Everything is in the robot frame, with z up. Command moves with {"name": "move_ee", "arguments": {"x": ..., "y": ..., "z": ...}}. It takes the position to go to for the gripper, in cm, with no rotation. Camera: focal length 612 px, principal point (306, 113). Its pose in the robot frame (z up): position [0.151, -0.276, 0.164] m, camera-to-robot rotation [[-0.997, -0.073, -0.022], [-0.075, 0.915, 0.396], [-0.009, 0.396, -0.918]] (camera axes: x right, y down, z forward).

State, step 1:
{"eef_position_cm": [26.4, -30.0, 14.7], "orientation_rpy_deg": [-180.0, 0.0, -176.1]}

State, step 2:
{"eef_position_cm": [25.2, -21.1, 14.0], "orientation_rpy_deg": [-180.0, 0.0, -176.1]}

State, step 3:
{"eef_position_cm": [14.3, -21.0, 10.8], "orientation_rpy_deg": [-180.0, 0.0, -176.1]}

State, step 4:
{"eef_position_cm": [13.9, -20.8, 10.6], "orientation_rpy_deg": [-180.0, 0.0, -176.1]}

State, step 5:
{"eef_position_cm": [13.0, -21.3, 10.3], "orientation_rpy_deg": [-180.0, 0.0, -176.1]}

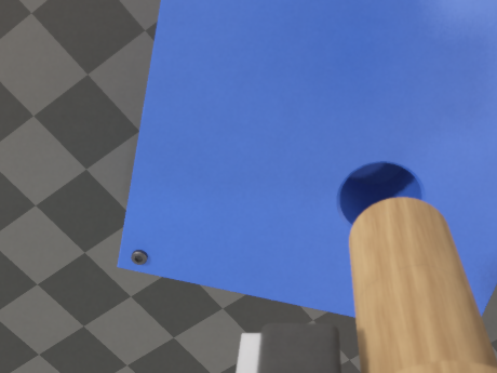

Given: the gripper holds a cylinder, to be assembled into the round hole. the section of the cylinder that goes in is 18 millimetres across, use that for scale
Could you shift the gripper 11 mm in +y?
{"name": "move_ee", "arguments": {"x": 13.0, "y": -20.2, "z": 10.3}}
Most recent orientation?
[-180.0, 0.0, -176.1]
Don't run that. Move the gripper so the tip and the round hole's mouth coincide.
{"name": "move_ee", "arguments": {"x": 12.7, "y": -19.5, "z": 6.1}}
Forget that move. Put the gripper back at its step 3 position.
{"name": "move_ee", "arguments": {"x": 14.3, "y": -21.0, "z": 10.8}}
